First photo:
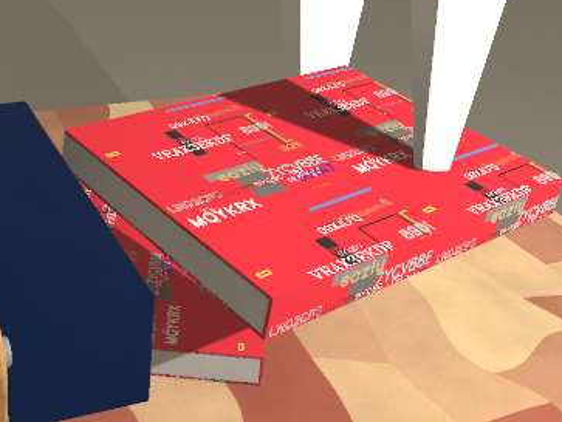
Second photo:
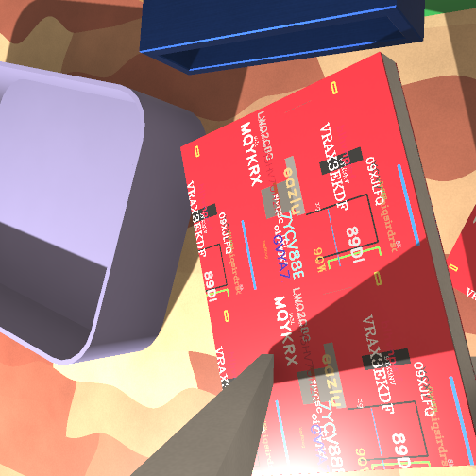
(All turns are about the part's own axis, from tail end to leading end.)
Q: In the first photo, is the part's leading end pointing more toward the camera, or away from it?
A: Toward
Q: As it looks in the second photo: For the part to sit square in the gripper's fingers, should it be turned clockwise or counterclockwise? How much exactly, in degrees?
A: 30° clockwise
